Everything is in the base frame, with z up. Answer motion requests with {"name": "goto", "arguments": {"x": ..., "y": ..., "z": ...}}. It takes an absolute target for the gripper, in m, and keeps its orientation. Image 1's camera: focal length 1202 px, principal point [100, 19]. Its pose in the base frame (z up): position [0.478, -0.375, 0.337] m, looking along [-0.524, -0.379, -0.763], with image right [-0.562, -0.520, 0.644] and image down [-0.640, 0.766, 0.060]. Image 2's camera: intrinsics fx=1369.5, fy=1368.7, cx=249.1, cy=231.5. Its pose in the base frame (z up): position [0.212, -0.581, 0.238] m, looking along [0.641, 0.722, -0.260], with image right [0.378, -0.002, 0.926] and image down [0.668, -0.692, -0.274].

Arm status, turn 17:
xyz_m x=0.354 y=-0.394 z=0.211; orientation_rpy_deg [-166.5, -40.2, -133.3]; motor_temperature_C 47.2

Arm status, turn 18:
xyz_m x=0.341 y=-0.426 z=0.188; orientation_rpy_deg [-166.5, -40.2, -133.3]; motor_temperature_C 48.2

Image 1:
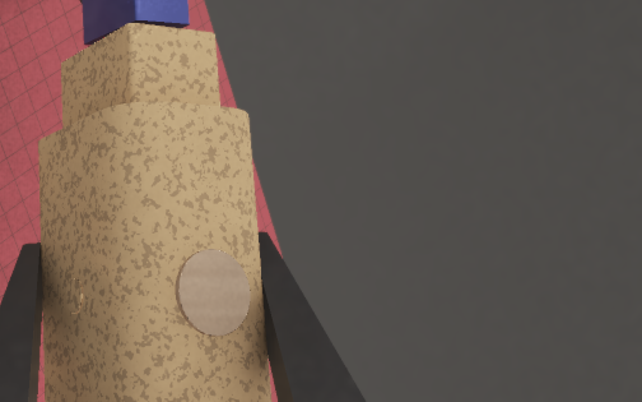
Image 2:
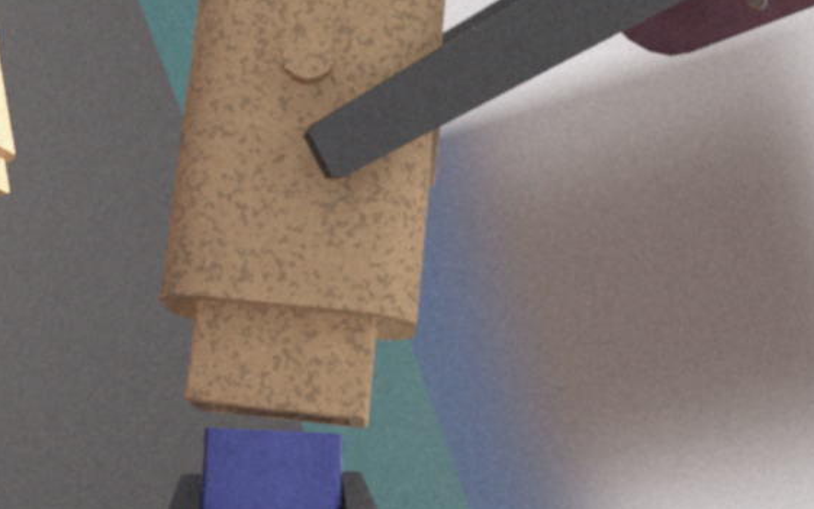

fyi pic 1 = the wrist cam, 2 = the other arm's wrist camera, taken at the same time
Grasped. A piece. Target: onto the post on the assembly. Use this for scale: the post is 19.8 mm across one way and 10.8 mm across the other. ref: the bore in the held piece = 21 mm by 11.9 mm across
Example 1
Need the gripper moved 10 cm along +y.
{"name": "goto", "arguments": {"x": 0.341, "y": -0.326, "z": 0.188}}
